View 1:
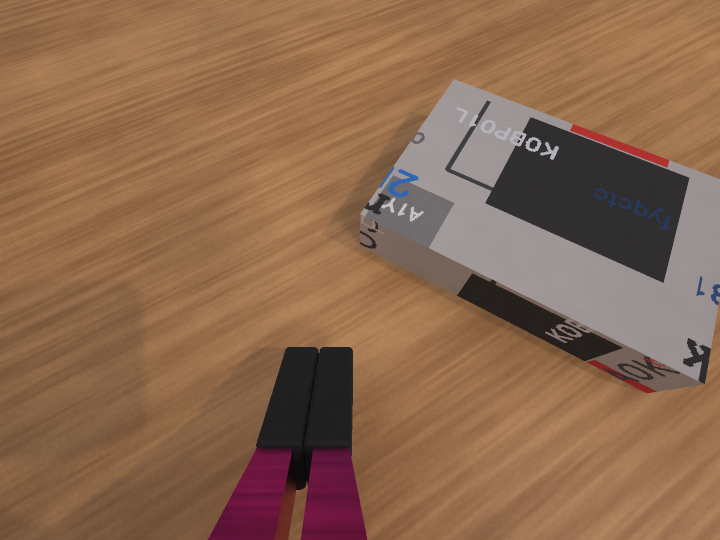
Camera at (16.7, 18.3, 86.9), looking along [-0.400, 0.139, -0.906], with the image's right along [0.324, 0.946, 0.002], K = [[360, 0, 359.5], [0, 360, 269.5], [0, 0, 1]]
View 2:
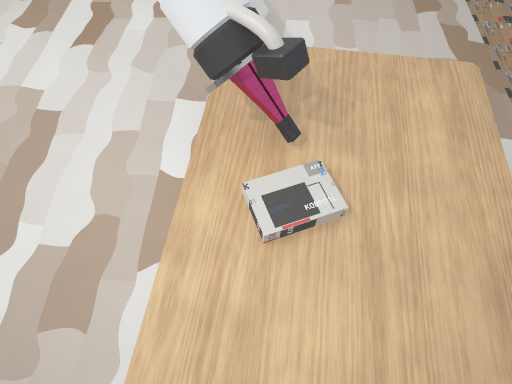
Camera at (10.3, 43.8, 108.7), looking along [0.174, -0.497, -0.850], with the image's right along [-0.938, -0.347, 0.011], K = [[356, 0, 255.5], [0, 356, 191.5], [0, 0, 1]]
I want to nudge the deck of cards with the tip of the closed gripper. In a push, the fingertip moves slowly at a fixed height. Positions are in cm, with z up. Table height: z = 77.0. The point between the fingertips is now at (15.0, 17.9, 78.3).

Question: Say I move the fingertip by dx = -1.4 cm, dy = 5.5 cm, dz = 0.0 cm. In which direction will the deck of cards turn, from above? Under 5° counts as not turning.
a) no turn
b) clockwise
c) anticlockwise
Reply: a

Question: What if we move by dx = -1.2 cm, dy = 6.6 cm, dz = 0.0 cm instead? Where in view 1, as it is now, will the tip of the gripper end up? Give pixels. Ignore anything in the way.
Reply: (539, 243)

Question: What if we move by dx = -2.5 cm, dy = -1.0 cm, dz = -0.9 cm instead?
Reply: (264, 299)
